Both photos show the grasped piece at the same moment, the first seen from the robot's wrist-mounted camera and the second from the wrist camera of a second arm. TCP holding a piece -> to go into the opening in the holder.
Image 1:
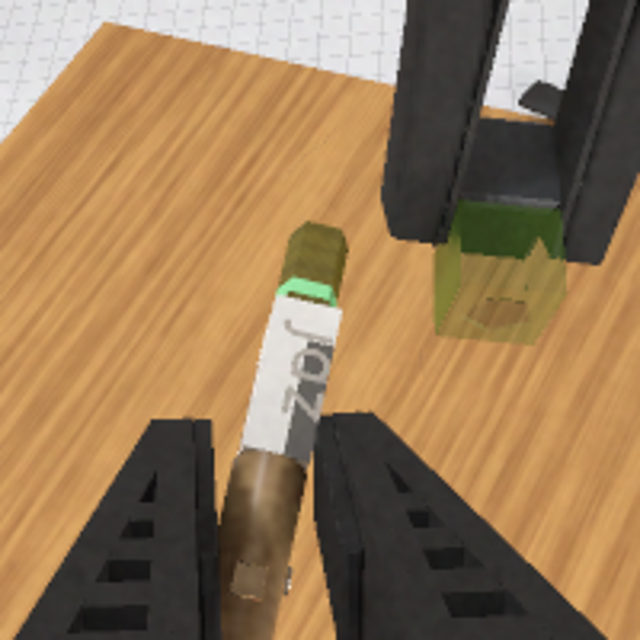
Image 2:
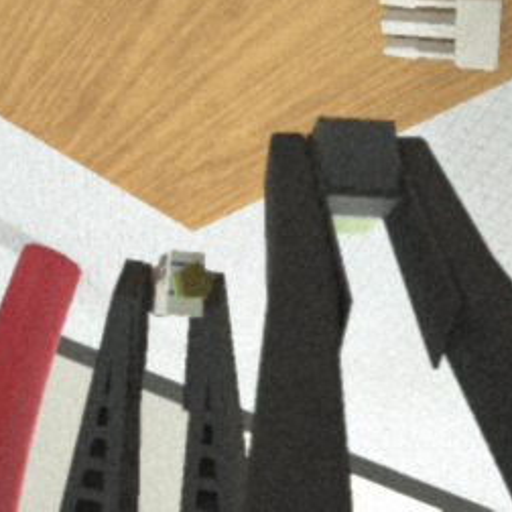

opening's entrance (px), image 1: (499, 315)
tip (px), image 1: (321, 235)
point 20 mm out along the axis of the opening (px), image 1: (506, 478)
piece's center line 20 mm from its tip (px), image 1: (281, 414)
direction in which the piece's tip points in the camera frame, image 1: [0.22, -0.90, 0.37]
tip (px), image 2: (196, 280)
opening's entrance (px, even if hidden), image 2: (329, 198)
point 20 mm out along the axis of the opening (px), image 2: (309, 224)
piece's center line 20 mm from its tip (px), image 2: (177, 285)
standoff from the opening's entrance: 1.2 mm
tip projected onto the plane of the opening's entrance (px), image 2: (196, 279)
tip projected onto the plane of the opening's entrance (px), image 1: (321, 225)

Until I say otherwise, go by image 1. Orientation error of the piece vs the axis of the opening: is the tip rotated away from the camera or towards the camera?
towards

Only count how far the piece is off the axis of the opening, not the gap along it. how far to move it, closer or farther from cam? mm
farther, 19.9 mm

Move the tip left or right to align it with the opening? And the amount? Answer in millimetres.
19.0 mm right

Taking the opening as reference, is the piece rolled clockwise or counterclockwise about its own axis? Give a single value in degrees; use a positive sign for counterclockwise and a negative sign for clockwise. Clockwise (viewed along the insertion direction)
0

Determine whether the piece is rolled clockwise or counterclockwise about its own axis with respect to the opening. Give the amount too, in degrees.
0 deg

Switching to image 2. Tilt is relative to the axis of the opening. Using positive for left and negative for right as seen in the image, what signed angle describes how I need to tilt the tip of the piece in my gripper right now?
9°

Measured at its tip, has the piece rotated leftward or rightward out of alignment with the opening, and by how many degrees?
Rightward, 9°
